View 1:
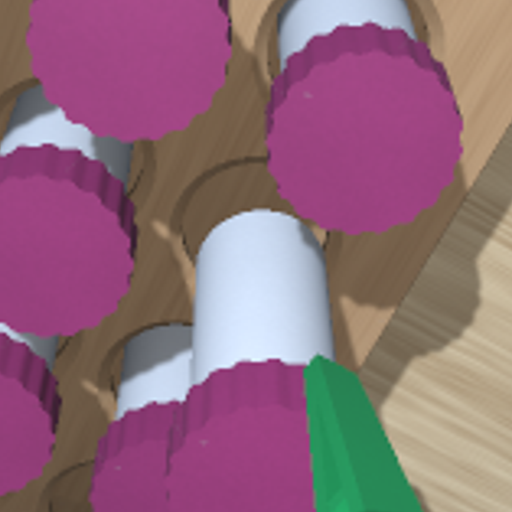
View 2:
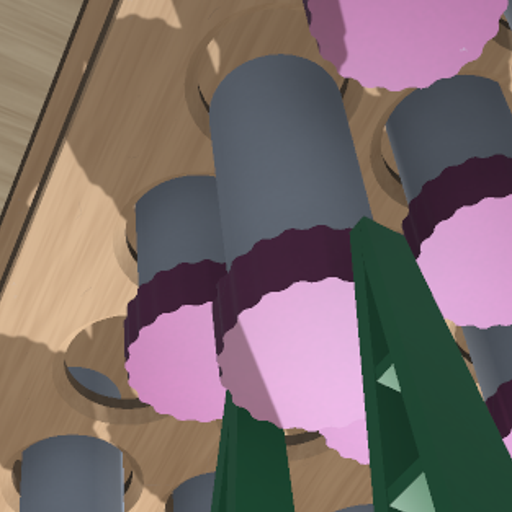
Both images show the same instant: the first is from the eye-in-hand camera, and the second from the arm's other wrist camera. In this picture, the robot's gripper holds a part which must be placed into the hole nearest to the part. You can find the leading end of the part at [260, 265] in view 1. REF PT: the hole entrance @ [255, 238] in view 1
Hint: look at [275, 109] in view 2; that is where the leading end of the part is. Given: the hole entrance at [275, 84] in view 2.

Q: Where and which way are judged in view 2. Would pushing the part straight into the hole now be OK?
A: Yes. It's lined up and straight, so slide it straight in.
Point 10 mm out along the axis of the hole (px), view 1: [256, 271]
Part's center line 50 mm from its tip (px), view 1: [266, 480]
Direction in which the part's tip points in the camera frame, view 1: [0.03, -0.62, 0.79]
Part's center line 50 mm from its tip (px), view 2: [320, 350]
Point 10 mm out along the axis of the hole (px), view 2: [282, 122]
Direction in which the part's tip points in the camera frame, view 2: [-0.08, -0.67, 0.74]
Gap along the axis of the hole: 7 mm
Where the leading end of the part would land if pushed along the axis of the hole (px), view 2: [270, 81]
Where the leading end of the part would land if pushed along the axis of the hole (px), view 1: [260, 241]

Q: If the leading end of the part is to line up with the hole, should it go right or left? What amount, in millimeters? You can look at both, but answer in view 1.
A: Left, 1 mm
